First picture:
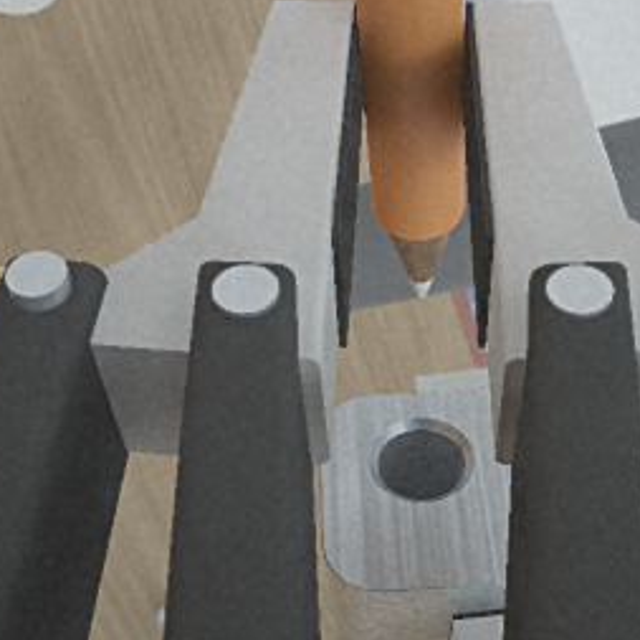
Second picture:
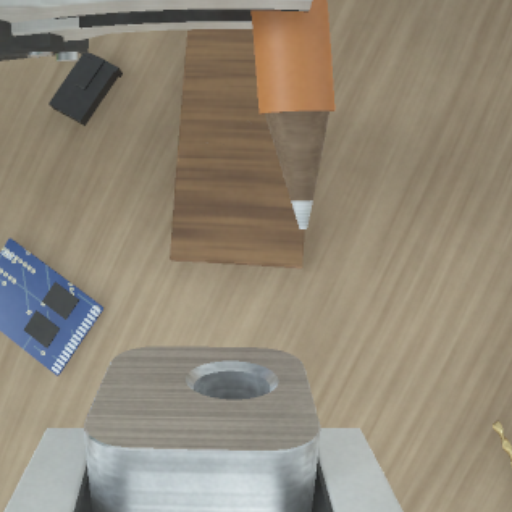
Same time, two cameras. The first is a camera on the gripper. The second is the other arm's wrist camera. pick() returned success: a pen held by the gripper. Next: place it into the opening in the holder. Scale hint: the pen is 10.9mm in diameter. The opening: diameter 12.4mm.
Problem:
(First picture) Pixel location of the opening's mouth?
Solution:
(421, 459)

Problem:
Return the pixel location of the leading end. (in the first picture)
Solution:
(421, 294)

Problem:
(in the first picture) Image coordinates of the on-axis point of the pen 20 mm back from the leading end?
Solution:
(417, 190)

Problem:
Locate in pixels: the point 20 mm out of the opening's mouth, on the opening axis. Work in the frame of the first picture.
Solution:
(422, 375)

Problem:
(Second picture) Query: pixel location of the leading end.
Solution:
(303, 229)

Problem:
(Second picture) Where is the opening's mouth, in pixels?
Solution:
(232, 379)

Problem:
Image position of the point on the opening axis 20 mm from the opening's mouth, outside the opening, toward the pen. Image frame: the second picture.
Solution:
(234, 257)

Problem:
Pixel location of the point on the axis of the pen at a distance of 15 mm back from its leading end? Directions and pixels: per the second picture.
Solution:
(298, 127)

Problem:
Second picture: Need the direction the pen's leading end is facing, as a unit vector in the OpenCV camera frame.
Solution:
[0.08, 0.92, 0.38]

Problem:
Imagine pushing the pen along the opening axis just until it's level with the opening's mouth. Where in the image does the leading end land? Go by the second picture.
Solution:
(294, 382)

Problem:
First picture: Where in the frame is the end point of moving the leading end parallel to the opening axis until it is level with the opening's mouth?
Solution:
(420, 403)

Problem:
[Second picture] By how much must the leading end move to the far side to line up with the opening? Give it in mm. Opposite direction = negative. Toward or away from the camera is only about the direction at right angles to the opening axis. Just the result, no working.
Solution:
0.1

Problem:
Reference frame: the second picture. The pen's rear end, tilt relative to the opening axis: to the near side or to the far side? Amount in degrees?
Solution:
Far side, 2°

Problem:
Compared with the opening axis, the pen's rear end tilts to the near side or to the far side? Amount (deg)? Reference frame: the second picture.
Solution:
Far side, 2°

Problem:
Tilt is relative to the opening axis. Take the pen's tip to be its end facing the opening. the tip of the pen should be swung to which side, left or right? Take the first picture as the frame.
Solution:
left

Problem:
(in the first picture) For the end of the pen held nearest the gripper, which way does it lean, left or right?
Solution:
left

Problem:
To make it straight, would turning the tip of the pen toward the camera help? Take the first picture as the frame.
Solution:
Yes

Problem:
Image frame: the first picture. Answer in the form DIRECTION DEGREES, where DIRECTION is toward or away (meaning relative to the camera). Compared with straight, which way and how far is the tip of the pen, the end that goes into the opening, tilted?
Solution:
away 5
